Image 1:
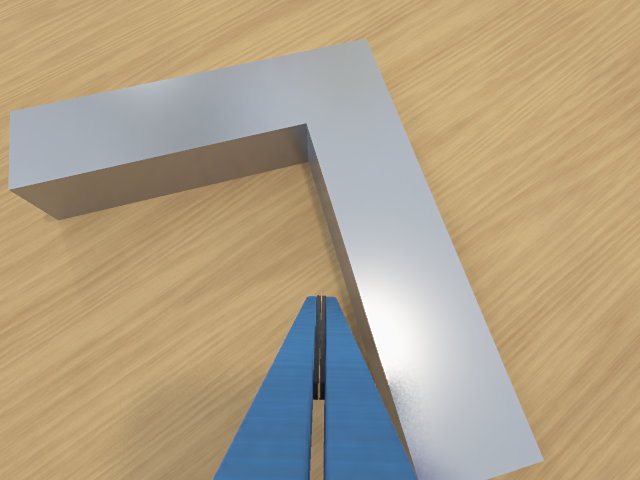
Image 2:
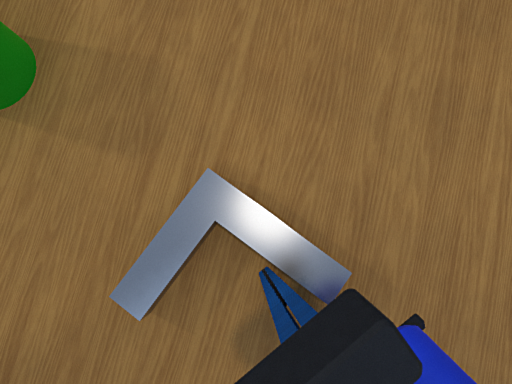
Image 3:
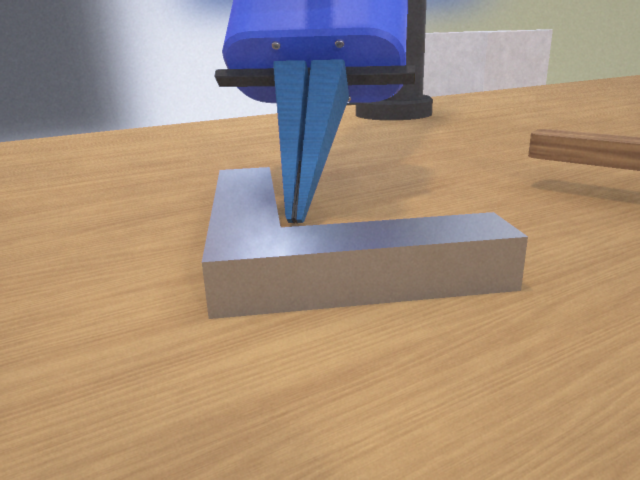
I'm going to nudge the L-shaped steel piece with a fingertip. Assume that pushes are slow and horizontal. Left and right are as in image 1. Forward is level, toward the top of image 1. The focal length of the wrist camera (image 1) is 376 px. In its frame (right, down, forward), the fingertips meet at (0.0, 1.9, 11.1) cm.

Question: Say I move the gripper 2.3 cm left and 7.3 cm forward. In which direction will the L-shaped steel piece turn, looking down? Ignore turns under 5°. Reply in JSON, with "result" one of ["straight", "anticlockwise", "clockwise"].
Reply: {"result": "straight"}
